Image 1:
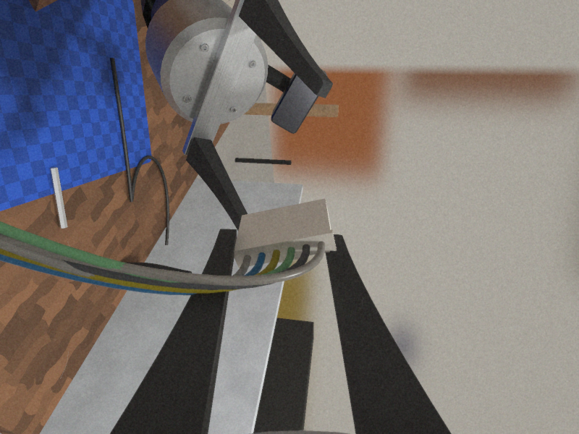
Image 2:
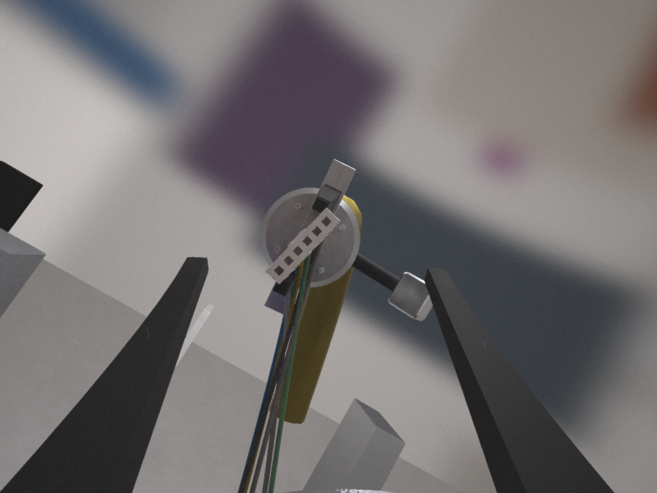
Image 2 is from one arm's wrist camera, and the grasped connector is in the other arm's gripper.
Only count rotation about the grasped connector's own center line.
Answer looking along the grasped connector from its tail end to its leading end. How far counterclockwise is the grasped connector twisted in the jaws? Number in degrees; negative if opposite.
18
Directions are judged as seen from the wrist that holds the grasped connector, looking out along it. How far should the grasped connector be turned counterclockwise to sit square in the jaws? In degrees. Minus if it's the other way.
-18
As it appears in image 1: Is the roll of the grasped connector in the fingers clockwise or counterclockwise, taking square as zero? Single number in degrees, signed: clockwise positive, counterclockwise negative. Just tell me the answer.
-18
